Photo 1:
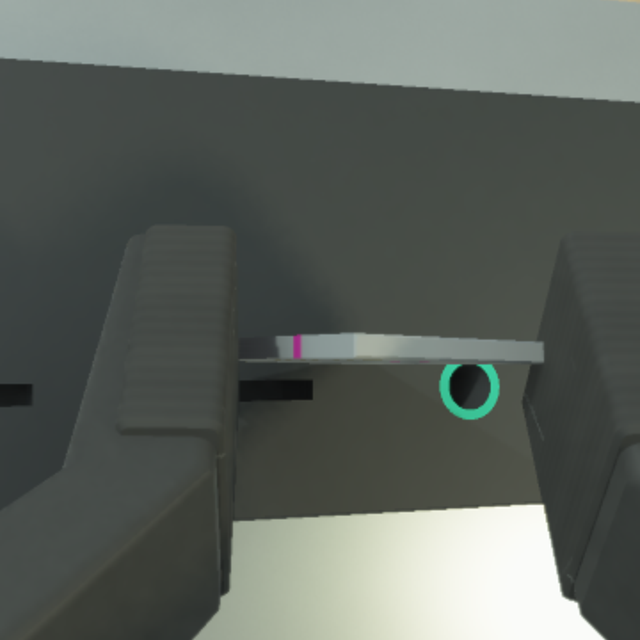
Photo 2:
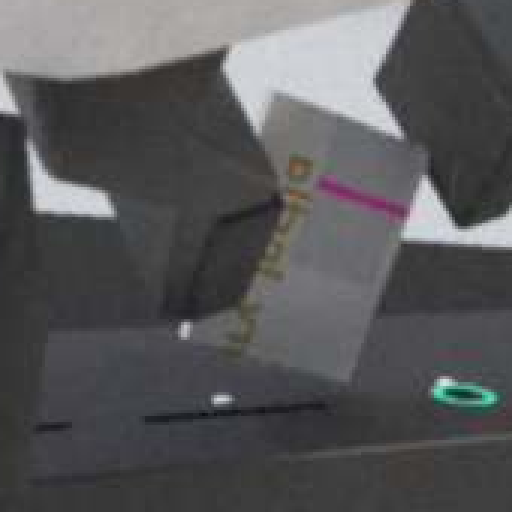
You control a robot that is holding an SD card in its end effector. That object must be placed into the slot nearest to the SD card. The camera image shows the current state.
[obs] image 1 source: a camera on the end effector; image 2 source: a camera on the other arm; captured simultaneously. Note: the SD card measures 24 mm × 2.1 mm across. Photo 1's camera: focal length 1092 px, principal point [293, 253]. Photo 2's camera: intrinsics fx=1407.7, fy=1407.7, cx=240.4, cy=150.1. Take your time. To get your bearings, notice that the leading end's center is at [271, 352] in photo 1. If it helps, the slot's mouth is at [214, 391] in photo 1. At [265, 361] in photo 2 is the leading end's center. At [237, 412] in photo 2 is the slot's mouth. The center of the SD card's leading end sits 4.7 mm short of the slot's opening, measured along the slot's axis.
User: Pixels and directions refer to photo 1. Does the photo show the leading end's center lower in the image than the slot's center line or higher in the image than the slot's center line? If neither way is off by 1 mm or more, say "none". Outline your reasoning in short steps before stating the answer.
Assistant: Leading end at [271, 352], slot at [214, 391]
Gap along the axis ≈ 4.7 mm
Pushed straight in, it lands at [260, 353]
Its miss has a component of 37.7 px toward the top of the picture
Scale that way ≈ 8.46 px/mm
Offset = 37.7 / 8.46 = 4.5 mm
=> higher

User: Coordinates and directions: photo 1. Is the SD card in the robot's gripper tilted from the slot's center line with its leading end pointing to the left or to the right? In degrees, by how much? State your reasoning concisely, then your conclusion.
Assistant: Leading end at [271, 352]
30 mm back along its center line: [445, 349]
If it were straight, that would be at [363, 344]
The difference has a component of 86.5 px to the right
At about 10.11 px/mm, that's 86.5 / 10.11 = 8.6 mm
Its rear end leans asin(8.6 / 30) = 17° that way, so its leading end points to the left
=> 17 degrees left

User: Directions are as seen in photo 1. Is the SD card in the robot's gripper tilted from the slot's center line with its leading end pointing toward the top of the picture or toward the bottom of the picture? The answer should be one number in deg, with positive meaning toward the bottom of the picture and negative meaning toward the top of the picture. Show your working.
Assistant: Leading end at [271, 352]
30 mm back along its center line: [445, 349]
If it were straight, that would be at [363, 344]
The difference has a component of 3.7 px toward the bottom of the picture
At about 10.96 px/mm, that's 3.7 / 10.96 = 0.3 mm
Its rear end leans asin(0.3 / 30) = 1° that way, so its leading end points toward the top of the picture
=> -1

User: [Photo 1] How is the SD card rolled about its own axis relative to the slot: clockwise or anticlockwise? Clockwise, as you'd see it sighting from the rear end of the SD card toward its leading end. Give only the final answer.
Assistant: clockwise
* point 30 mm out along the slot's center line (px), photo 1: [289, 394]
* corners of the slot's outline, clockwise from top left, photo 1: [110, 382], [312, 379], [313, 399], [110, 404]
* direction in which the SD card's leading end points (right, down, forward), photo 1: [-0.56, 0.08, 0.83]
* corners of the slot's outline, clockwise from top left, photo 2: [139, 416], [319, 402], [329, 408], [147, 422]
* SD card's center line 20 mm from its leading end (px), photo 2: [319, 210]
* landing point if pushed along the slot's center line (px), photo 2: [262, 397]

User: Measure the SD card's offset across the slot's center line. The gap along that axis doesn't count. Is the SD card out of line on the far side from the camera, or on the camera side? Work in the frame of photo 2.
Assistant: On the far side from the camera, 6.5 mm.

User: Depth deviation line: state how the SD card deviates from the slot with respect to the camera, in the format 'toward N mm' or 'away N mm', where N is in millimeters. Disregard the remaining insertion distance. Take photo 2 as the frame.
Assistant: away 6.5 mm
